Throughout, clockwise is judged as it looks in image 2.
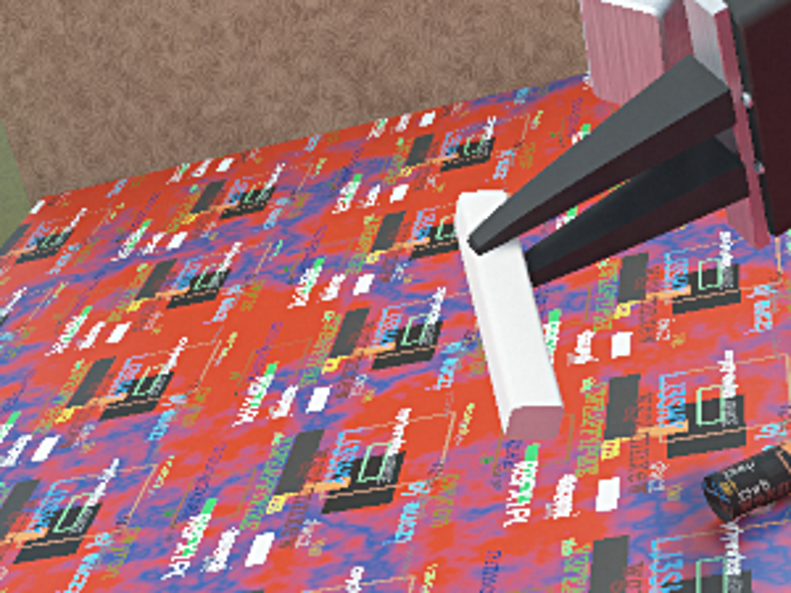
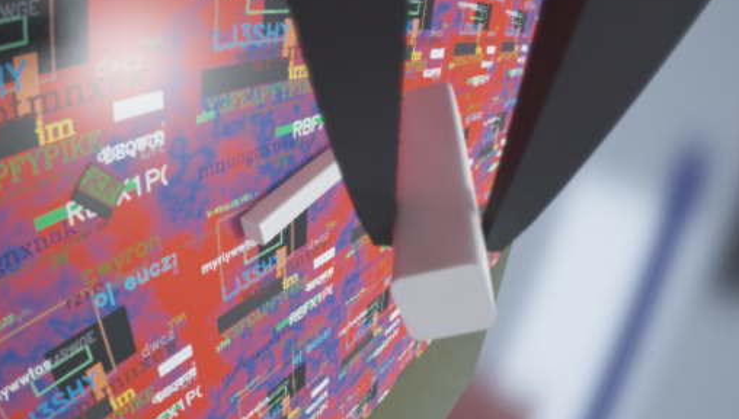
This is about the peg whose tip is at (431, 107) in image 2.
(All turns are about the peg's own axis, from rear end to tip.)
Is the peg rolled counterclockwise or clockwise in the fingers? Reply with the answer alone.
Counterclockwise
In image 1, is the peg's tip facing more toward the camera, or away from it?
Toward
